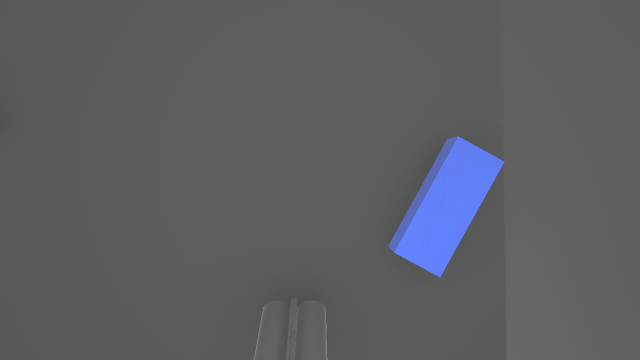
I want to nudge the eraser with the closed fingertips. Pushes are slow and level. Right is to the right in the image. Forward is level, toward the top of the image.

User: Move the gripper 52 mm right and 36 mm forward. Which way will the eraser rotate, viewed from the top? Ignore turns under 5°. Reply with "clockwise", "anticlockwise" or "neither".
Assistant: neither
